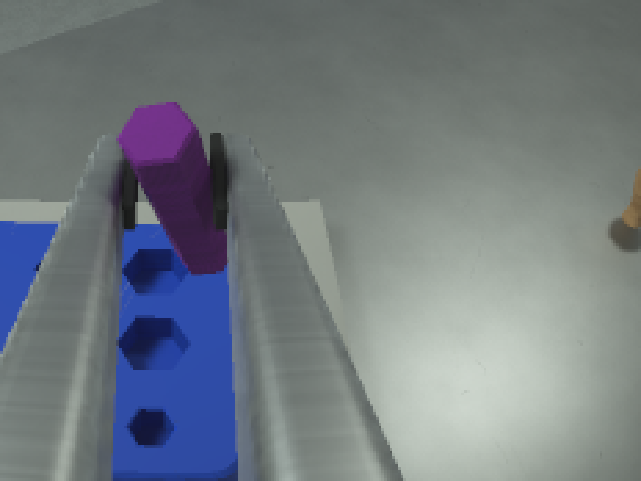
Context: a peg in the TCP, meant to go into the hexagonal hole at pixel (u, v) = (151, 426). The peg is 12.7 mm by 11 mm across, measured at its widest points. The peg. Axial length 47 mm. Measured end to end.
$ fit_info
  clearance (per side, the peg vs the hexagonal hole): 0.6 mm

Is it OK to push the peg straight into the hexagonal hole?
No. Tilt the peg's top 12° to the right and 17° away from the viewer, pivoting on its bottom. Move the peg 13.5 mm to the left and 5.5 mm toward the viewer. Then push it straight in.

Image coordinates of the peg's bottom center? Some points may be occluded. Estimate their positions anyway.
(206, 250)

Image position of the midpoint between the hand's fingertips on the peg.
(174, 143)

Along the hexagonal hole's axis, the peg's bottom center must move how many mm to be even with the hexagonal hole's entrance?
76.9 mm

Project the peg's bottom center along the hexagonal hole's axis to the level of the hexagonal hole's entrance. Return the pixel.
(196, 410)
